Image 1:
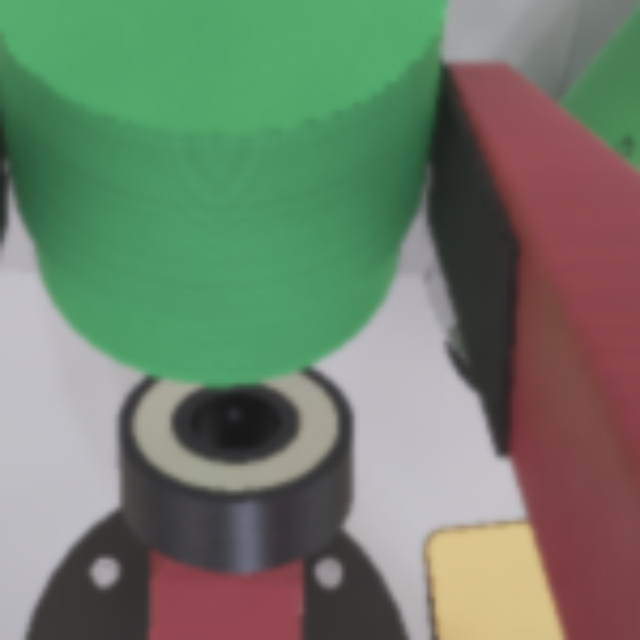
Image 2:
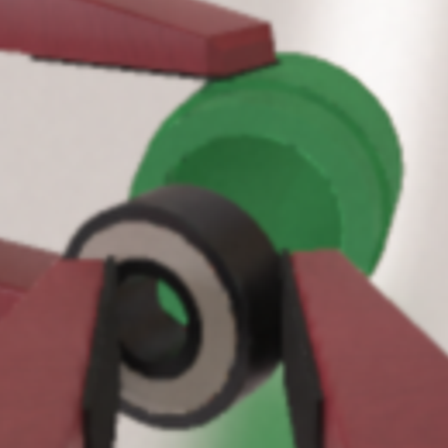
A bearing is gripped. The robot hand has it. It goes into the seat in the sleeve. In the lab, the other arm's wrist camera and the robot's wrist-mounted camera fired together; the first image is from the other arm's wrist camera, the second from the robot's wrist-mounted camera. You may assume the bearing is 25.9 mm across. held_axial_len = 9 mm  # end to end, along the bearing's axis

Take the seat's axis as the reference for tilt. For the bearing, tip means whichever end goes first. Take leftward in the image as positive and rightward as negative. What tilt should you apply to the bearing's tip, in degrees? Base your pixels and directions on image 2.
19.0°
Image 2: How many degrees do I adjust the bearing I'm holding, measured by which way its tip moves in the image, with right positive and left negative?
-19.0°
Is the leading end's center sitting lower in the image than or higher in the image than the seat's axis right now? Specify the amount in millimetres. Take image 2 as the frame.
Higher, 1.9 mm
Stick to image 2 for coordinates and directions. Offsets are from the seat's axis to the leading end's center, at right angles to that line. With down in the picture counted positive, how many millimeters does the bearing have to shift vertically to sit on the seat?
1.9 mm
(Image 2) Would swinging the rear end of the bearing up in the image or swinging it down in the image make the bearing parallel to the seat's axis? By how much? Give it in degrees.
Down, 0.2 degrees
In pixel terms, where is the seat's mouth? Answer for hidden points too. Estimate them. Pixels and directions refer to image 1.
[217, 229]
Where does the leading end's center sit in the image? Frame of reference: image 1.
[235, 420]
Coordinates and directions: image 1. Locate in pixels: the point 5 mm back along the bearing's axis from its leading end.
[236, 458]
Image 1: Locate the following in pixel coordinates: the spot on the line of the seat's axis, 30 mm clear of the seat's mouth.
[217, 410]
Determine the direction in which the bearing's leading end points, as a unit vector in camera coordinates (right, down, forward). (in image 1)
[-0.01, -0.94, -0.35]
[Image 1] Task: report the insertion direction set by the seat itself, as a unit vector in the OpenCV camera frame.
[0.00, -0.77, -0.64]
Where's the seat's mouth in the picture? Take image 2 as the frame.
[247, 227]
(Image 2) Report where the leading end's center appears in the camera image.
[193, 294]
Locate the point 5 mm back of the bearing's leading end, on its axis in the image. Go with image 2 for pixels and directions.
[169, 307]
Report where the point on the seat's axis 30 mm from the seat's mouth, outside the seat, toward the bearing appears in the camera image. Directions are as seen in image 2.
[198, 304]
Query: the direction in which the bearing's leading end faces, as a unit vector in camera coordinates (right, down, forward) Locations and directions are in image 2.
[0.52, -0.20, 0.83]
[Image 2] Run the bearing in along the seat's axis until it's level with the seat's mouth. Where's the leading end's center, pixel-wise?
[246, 214]
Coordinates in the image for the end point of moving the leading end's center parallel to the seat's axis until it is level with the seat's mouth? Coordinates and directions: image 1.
[238, 229]
